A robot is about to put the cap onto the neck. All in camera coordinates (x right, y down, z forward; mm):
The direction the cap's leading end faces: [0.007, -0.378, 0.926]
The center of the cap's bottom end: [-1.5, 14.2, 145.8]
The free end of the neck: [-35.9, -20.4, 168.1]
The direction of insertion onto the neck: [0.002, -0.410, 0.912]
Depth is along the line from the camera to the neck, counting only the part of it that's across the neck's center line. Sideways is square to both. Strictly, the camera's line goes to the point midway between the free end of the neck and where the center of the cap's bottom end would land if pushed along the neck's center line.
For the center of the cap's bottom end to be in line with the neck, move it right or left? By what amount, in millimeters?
39.5 mm left

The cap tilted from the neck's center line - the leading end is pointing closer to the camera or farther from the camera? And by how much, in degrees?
2° farther

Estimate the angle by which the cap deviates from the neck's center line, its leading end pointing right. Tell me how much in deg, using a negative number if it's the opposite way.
1

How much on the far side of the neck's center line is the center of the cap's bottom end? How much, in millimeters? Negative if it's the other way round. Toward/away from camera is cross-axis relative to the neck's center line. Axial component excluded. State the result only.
11.3
